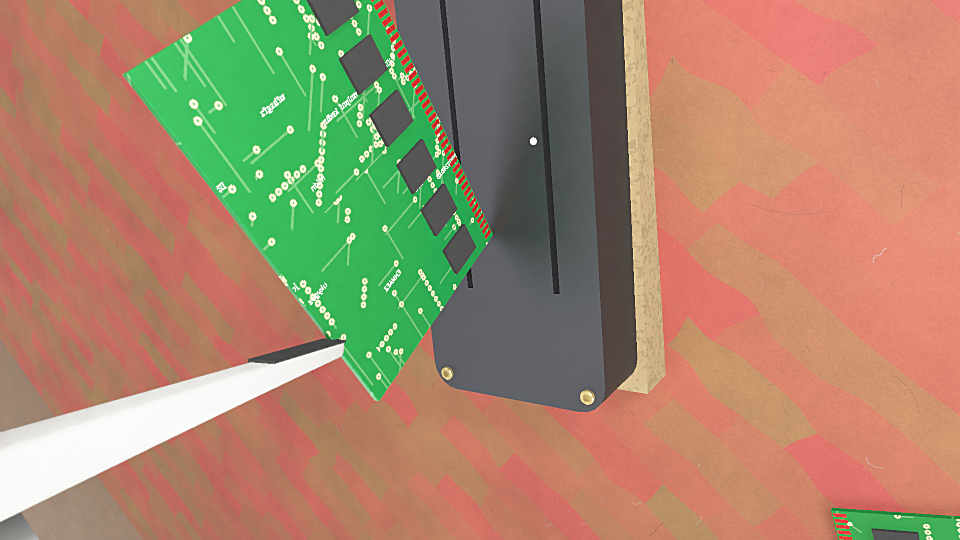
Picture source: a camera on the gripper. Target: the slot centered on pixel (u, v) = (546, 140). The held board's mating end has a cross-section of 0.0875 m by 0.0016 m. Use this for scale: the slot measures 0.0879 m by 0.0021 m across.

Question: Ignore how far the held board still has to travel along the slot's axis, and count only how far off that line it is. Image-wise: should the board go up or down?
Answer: Down
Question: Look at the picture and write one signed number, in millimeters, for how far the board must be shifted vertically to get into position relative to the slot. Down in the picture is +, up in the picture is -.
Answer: +10 mm
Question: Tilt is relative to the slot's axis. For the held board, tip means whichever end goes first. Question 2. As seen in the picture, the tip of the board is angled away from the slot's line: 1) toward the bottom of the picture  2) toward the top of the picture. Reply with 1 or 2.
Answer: 2
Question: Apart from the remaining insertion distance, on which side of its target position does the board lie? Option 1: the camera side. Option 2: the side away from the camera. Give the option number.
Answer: 2
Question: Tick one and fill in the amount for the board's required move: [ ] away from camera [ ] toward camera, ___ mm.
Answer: Toward camera, 22 mm
